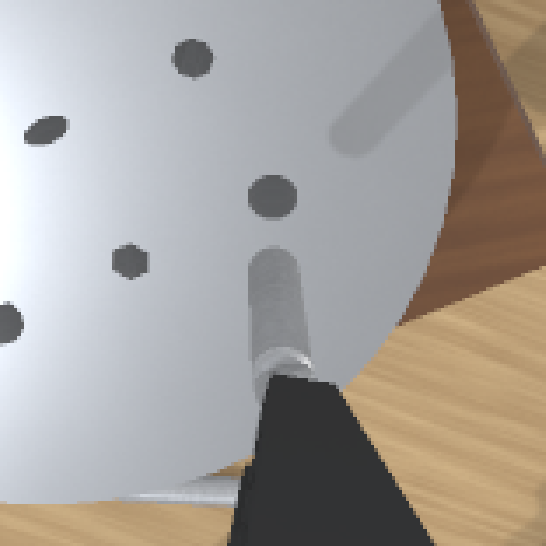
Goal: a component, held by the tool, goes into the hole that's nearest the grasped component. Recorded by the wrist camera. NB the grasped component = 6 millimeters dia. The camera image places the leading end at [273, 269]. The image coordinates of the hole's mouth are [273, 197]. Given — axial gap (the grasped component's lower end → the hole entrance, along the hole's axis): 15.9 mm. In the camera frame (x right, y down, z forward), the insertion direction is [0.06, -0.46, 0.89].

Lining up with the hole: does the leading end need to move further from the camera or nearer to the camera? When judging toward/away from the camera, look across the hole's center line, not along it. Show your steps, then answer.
Leading end at [273, 269], hole at [273, 197]
Gap along the axis ≈ 15.9 mm
Pushed straight in, it lands at [275, 206]
Its miss has a component of 9.8 px further from the camera
Scale that way ≈ 6.99 px/mm
Offset = 9.8 / 6.99 = 1.4 mm
=> Nearer
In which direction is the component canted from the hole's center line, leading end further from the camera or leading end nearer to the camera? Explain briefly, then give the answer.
Leading end at [273, 269]
20 mm back along its center line: [279, 339]
If it were straight, that would be at [270, 366]
The difference has a component of 26.2 px nearer to the camera
At about 8.2 px/mm, that's 26.2 / 8.2 = 3.2 mm
Its rear end leans asin(3.2 / 20) = 9° that way, so its leading end points further from the camera
=> Further
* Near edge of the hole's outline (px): [273, 174]
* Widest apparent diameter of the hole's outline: 50 px
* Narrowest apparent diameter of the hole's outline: 44 px
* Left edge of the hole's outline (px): [248, 196]
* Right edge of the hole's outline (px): [298, 198]
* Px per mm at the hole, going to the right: 7.9
